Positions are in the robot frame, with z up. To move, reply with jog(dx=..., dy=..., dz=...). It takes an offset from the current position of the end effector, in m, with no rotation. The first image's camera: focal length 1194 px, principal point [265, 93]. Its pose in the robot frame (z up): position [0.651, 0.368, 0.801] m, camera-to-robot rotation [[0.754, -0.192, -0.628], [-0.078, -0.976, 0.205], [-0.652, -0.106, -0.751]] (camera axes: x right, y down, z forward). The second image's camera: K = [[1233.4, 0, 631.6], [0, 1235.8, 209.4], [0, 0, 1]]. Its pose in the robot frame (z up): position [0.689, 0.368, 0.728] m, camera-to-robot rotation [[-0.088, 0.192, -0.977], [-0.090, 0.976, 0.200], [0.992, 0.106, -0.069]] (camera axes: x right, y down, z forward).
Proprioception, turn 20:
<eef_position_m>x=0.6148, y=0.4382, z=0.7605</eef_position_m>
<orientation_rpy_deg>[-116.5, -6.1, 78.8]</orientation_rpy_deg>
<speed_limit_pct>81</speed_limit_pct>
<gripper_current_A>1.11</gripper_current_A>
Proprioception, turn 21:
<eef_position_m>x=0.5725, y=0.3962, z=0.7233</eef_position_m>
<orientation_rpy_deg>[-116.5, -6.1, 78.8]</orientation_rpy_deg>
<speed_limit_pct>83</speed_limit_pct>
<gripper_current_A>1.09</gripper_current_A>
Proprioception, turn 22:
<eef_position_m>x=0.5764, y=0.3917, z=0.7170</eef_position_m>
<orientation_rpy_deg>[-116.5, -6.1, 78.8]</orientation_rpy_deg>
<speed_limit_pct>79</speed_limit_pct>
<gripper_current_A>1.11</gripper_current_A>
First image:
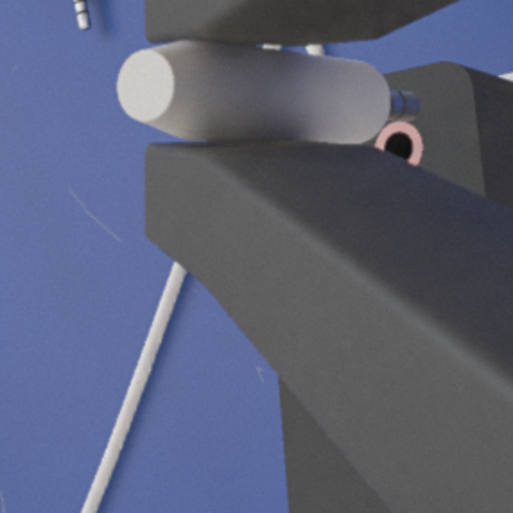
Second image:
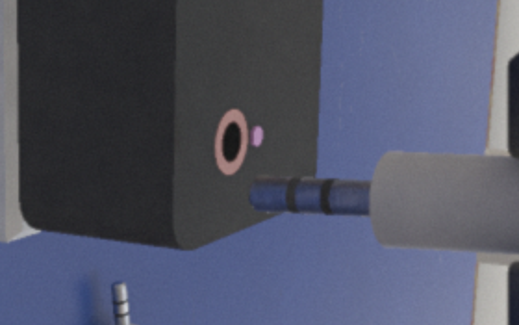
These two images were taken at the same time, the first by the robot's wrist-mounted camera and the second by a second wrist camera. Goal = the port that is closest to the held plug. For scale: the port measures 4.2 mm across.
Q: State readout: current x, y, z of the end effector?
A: x=0.5764, y=0.3917, z=0.7170

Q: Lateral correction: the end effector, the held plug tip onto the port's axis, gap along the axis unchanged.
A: jog(dx=-0.0047, dy=-0.0038, dz=0.0004)
